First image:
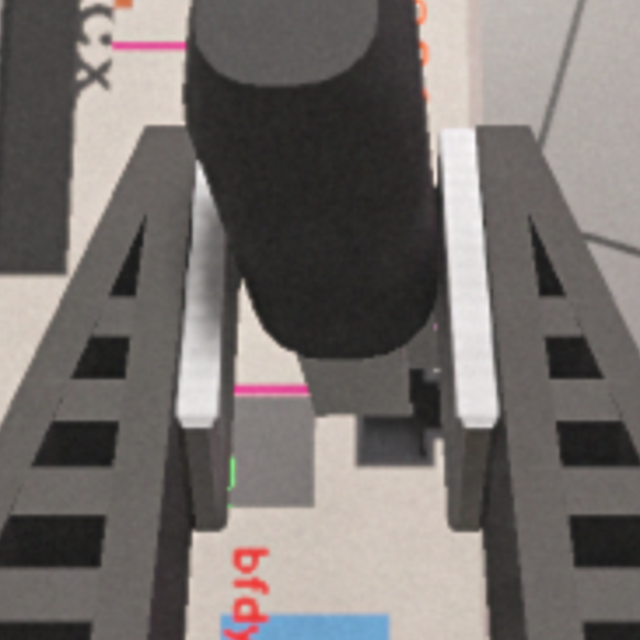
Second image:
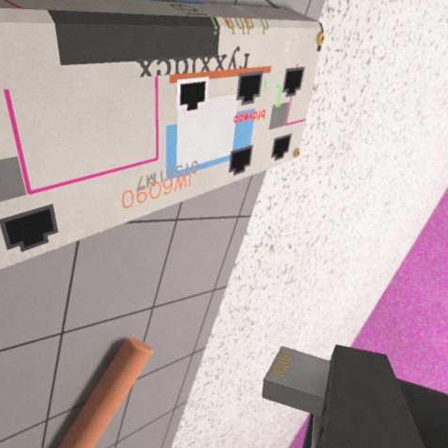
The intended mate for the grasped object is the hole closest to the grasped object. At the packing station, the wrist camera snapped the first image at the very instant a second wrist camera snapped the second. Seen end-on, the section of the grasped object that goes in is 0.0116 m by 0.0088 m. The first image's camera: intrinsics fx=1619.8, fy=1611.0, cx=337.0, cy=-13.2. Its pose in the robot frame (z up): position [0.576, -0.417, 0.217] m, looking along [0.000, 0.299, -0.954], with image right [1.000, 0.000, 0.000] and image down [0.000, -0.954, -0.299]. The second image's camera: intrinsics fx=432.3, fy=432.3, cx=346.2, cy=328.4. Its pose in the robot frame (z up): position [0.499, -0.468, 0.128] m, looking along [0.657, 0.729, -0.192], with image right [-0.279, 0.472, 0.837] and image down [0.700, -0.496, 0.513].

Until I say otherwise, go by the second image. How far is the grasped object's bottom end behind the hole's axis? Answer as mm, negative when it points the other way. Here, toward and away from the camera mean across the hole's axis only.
-3.7

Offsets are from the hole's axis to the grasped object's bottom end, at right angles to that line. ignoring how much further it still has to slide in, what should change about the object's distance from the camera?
make it farther

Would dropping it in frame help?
Yes

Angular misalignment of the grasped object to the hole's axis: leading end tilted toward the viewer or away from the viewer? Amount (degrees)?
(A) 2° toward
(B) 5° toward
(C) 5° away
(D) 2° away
B

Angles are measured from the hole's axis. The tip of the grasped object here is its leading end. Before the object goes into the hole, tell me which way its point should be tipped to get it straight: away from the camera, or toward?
Away

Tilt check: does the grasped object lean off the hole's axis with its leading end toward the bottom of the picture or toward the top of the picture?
Down

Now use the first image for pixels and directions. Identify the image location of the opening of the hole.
(394, 404)

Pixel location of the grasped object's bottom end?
(363, 338)

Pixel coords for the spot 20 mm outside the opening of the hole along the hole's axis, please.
(400, 394)

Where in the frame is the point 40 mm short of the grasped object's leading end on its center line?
(302, 59)

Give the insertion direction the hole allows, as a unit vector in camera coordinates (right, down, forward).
[0.00, 0.30, 0.95]

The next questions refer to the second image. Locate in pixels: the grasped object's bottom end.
(271, 370)

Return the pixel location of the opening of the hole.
(30, 226)

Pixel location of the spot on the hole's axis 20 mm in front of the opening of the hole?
(81, 261)

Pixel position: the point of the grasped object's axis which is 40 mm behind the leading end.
(434, 422)

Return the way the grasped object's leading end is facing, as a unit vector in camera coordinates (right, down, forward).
[-0.95, -0.30, 0.05]

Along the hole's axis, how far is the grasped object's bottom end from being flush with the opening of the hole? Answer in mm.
82.5 mm

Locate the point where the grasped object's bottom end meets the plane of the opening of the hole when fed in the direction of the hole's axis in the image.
(28, 210)

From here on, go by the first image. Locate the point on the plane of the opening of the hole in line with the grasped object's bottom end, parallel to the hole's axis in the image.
(353, 400)

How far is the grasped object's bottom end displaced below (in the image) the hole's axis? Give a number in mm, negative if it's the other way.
-0.5
